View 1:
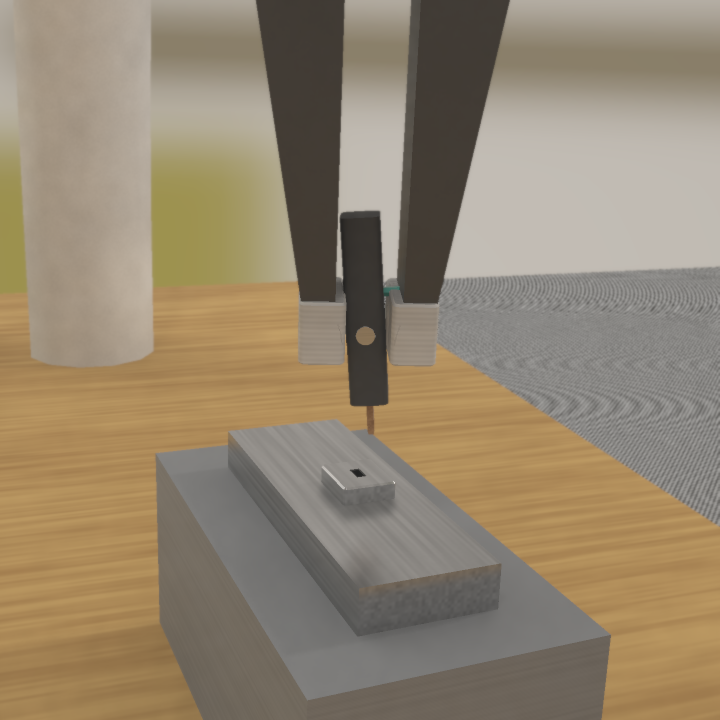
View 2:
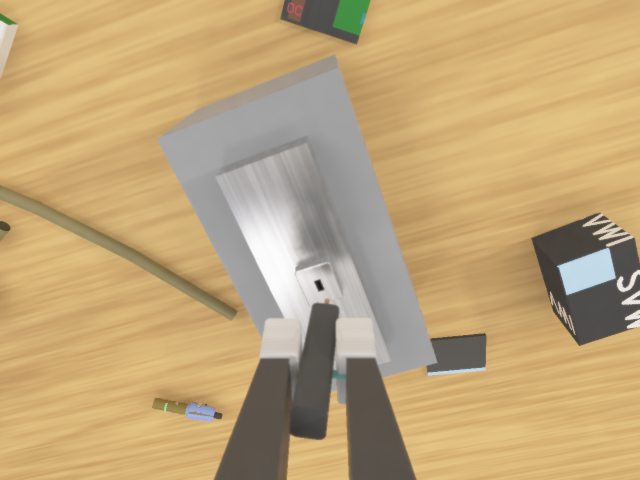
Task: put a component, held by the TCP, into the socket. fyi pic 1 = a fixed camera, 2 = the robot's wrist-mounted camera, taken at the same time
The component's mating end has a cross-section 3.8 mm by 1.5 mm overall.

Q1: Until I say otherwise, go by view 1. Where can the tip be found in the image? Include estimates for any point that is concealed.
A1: (371, 432)

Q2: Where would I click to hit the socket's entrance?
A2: (358, 472)

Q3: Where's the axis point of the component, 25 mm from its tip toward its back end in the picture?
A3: (365, 327)

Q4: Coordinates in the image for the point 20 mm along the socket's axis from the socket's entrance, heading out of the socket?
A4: (360, 391)

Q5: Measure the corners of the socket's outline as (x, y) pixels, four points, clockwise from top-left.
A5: (350, 470), (358, 469), (365, 475), (357, 476)

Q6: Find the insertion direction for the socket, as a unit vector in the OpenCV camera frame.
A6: [-0.03, 0.96, 0.28]

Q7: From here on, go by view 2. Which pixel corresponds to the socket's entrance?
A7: (319, 285)

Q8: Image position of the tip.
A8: (327, 302)

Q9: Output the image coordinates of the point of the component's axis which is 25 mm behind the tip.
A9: (319, 352)

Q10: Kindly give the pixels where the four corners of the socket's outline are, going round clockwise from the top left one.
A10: (314, 281), (319, 279), (324, 289), (318, 291)

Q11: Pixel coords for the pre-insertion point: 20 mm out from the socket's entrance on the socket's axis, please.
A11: (318, 319)

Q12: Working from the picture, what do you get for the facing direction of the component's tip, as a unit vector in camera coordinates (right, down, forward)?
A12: [0.10, -0.44, 0.89]

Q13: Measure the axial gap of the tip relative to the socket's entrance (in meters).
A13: 0.010

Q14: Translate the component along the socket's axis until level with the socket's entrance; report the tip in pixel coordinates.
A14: (327, 285)

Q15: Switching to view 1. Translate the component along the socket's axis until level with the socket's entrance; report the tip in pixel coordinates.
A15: (369, 473)

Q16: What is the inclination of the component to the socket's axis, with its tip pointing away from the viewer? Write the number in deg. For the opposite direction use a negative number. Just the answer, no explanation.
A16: 0

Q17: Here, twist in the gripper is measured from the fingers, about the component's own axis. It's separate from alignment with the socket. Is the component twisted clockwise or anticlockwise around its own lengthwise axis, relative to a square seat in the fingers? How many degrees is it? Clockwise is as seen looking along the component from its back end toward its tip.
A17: 5° clockwise

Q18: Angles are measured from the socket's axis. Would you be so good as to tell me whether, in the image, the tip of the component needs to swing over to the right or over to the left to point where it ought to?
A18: It needs to swing 5° over to the left.

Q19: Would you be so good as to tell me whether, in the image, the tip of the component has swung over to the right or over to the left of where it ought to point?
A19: It has swung 5° over to the right.

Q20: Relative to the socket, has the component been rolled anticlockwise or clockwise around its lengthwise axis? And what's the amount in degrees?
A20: 24° clockwise

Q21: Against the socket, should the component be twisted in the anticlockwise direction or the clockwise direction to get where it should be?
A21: anticlockwise

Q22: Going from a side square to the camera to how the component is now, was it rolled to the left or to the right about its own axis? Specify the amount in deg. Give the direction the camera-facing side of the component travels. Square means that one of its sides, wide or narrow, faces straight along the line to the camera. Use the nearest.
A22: Can't tell exactly from this view: probably between 15° left and 13° right. I'd look again from closer, or from another side.

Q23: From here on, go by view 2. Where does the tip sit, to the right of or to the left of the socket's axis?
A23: right

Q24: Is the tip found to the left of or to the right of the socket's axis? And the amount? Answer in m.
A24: 0.003 m right
